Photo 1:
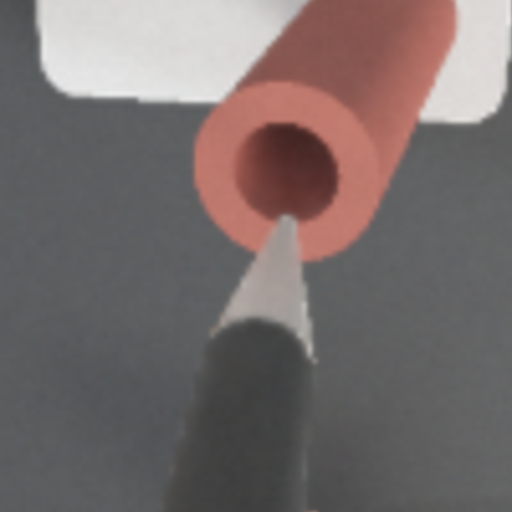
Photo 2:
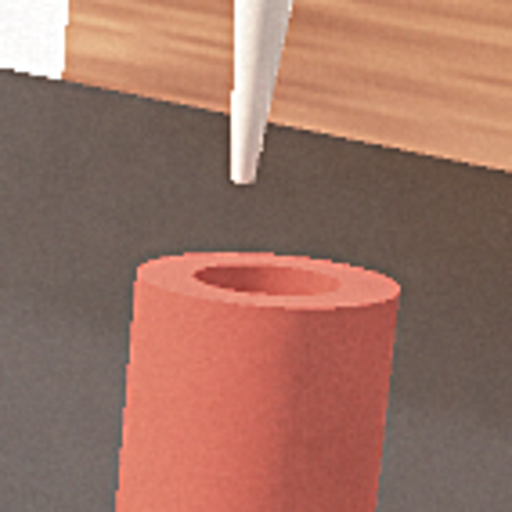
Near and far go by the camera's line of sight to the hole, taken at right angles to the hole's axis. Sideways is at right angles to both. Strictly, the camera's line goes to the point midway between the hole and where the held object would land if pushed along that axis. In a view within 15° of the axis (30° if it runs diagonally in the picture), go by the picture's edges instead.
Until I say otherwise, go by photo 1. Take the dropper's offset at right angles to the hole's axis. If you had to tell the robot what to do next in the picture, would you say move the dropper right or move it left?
I'd say move it left.
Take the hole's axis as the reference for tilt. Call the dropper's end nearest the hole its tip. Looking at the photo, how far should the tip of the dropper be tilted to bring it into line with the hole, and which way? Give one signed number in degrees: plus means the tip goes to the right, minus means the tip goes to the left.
5°
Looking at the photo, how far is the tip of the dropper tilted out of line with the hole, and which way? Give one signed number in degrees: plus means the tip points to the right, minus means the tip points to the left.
-5°
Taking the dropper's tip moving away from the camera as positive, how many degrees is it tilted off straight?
14°
